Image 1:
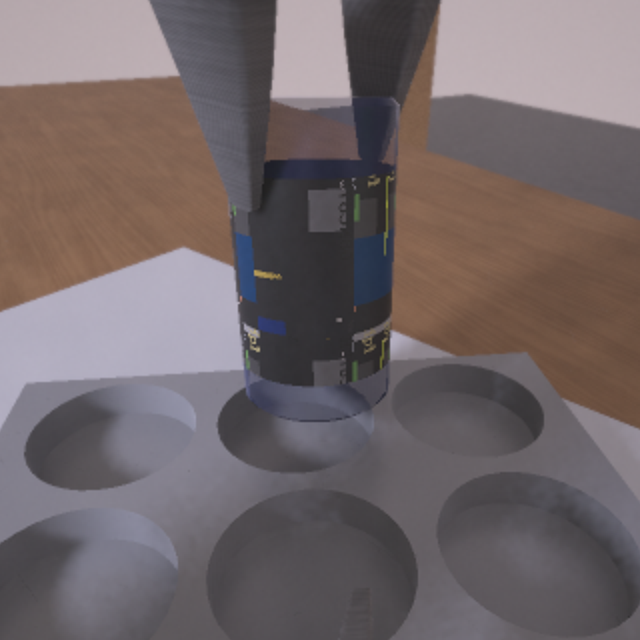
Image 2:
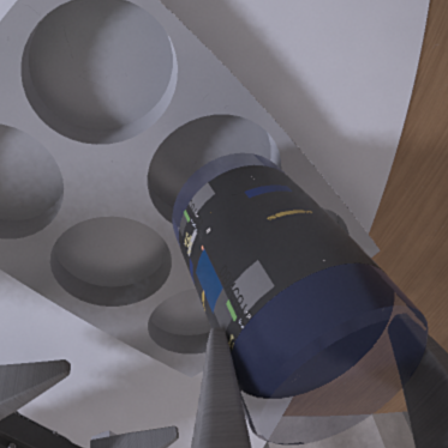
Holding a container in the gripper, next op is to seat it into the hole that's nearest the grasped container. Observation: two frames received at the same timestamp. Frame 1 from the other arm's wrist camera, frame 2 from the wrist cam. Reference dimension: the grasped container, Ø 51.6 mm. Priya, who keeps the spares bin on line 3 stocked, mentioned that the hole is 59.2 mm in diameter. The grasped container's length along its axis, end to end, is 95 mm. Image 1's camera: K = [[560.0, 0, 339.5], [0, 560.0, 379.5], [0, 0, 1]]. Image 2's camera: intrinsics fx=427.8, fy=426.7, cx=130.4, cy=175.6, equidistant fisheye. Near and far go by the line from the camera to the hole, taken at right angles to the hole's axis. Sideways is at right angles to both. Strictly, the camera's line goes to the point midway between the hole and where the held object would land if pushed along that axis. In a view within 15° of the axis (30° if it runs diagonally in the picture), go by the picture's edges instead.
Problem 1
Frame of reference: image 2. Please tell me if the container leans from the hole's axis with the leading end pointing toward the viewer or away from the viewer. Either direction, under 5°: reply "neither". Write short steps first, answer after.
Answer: If it were straight, the container would be seen about 38° from end-on
It's seen about 35° from end-on
Its rear end leans 38 - 35 = 3° toward the viewer, so its leading end points away from the viewer
Final answer: neither

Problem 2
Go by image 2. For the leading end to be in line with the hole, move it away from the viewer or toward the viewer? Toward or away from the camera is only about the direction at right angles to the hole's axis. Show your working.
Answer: Image 2: leading end at [232, 209], hole at [216, 178]
Image 1: leading end at [317, 388], hole at [296, 417]
Let g be the gap along the axis, d the offset away from image 2's camera, and s the offset to the right in image 2
s ≈ 1.7 mm
In image 2 it looks 14.4 mm out along the axis: 0.54 g + 0.84 d - 0.01 s = 14.4
In image 1 it looks 10.4 mm out along the axis: 0.78 g - 0.21 d + 0.59 s = 10.4
Solving: g = 14.2 mm, d = 8.0 mm
Final answer: Toward
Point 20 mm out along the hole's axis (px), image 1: [294, 374]
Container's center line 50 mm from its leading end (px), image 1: [314, 251]
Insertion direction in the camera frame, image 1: [-0.01, 0.82, 0.58]
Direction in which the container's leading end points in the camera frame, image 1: [0.00, 0.89, 0.46]
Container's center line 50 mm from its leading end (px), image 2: [281, 284]
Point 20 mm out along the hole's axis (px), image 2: [225, 204]
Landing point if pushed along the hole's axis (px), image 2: [225, 191]
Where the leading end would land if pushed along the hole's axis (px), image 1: [317, 418]

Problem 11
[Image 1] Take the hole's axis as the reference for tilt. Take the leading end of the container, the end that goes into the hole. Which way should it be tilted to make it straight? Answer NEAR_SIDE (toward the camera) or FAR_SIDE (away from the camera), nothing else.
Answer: FAR_SIDE
